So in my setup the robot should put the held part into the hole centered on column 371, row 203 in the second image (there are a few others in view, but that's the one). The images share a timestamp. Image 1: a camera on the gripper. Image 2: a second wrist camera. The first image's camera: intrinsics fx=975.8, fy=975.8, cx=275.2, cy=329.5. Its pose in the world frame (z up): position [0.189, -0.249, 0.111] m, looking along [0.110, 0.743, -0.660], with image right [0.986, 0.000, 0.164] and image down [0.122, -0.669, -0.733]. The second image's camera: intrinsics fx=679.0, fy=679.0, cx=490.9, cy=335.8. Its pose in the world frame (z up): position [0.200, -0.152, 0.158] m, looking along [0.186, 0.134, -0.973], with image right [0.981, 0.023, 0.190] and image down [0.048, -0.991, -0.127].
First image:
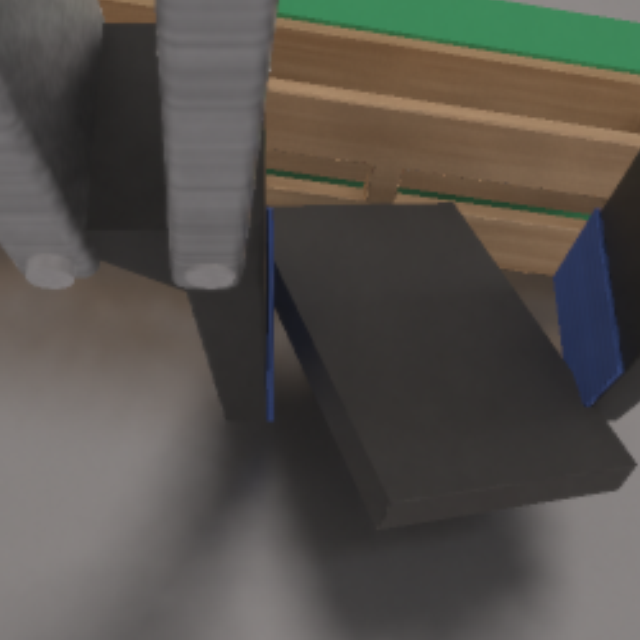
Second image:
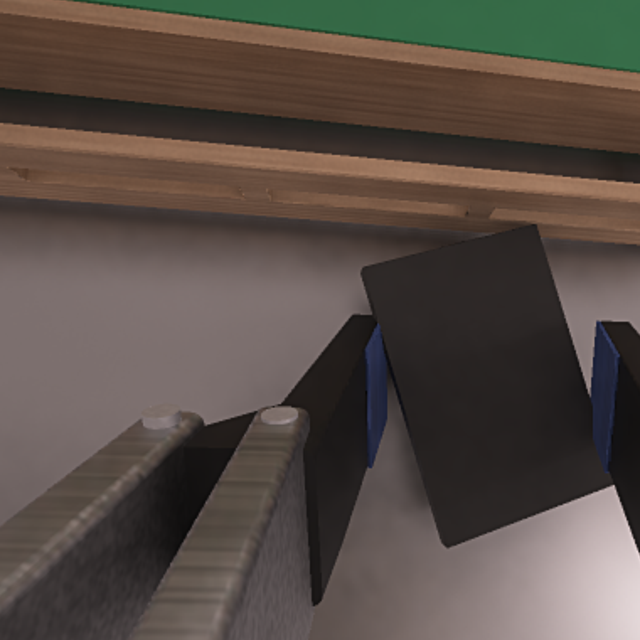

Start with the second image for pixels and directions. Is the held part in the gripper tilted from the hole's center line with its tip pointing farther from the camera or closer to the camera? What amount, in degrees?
closer, 4°
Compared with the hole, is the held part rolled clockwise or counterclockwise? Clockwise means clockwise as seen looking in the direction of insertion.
clockwise
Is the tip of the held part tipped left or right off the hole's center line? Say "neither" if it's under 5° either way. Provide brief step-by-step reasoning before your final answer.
Tip at (449, 247)
50 mm back along its center line: (518, 474)
If it were straight, that would be at (441, 488)
The difference has a component of 78.1 px right
At about 4.82 px/mm, that's 78.1 / 4.82 = 16.2 mm
Its rear end leans asin(16.2 / 50) = 19° that way, so its tip points left
Answer: left
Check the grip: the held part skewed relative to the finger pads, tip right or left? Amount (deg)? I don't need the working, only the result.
left, 18°
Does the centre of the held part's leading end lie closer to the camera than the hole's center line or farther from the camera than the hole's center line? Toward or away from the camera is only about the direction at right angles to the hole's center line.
farther
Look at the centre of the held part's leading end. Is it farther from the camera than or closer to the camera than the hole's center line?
farther
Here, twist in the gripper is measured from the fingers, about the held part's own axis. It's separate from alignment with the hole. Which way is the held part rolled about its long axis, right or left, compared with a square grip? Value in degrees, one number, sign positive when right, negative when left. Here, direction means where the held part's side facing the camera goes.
14
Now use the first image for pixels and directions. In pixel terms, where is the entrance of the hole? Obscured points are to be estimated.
(255, 167)
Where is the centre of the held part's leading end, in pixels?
(350, 217)
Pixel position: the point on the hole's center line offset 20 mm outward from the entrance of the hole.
(253, 236)
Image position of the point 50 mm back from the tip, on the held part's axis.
(483, 446)
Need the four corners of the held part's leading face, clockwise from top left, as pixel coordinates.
(247, 205), (453, 201), (441, 227), (240, 234)
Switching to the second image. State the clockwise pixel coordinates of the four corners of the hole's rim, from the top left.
(267, 189), (470, 206), (464, 217), (271, 201)
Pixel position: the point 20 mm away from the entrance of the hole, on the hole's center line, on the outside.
(366, 299)
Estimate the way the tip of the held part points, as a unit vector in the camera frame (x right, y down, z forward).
[-0.29, -0.96, 0.03]
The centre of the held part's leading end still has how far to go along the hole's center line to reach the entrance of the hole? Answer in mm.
7.3 mm
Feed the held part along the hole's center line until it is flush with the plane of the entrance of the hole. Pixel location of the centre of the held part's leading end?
(450, 214)
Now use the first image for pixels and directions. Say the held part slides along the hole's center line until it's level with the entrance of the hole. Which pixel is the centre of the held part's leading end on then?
(347, 193)
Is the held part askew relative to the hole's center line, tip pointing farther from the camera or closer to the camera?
closer
